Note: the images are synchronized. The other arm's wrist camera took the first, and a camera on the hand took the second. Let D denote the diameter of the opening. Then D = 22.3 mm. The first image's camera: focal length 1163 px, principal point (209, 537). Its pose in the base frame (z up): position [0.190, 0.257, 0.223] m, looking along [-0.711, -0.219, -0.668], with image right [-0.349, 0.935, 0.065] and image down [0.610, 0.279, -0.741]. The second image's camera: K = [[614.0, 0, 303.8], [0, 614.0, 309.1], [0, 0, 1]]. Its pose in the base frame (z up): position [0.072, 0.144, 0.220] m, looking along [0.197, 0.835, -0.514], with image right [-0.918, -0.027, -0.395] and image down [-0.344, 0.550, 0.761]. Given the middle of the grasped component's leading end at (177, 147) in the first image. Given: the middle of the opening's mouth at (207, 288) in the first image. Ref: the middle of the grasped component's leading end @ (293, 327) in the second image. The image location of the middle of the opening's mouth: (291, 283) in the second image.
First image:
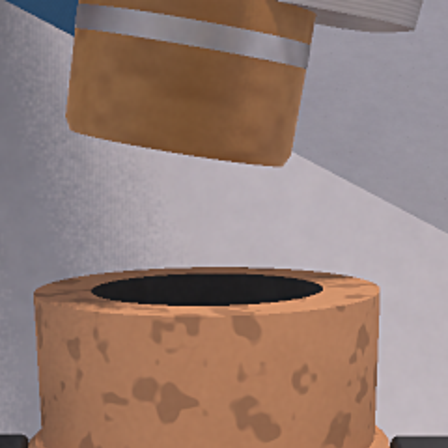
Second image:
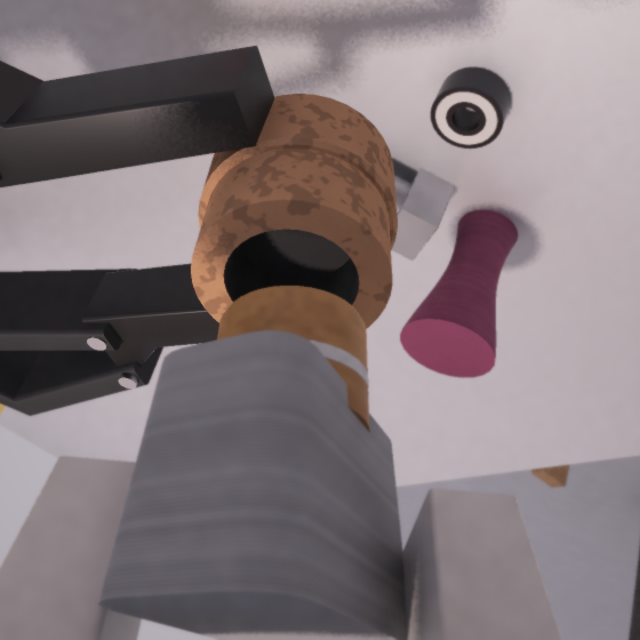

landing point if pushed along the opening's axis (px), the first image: (180, 285)
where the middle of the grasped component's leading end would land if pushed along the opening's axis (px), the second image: (298, 269)
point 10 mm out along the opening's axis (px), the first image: (205, 179)
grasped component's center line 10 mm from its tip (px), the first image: (194, 33)

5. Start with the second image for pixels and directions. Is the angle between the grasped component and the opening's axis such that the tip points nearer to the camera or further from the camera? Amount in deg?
10° nearer

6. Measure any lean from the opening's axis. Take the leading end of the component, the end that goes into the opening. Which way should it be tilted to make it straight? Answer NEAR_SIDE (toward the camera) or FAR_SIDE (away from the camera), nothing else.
FAR_SIDE
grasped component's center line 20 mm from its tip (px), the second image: (286, 459)

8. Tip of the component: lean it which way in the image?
Right

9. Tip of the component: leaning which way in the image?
Left
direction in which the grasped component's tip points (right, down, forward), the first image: [-0.16, 0.92, 0.35]

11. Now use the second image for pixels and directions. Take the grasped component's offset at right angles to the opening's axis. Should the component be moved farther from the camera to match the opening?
Yes

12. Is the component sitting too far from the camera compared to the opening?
No

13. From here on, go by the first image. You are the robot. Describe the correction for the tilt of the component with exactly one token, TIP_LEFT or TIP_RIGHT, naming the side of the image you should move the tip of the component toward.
TIP_RIGHT

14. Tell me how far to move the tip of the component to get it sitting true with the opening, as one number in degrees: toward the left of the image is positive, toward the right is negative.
-10°
